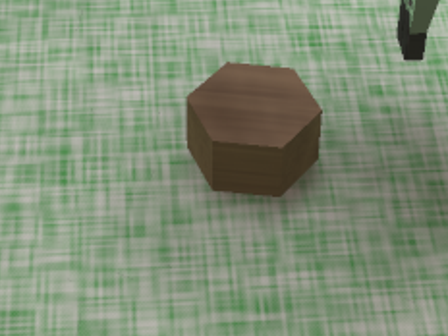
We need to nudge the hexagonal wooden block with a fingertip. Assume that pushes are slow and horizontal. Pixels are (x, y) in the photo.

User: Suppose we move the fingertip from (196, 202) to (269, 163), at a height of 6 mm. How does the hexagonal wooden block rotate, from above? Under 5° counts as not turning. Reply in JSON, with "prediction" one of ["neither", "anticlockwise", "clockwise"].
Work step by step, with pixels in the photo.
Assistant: In the photo, it goes mostly right.
The center of mass is at (253, 128). Projected to the push's height, it's at (252, 142).
The push's line passes below the center of mass.
Pushing right, below the center of mass, turns it counterclockwise.
Answer: {"prediction": "anticlockwise"}
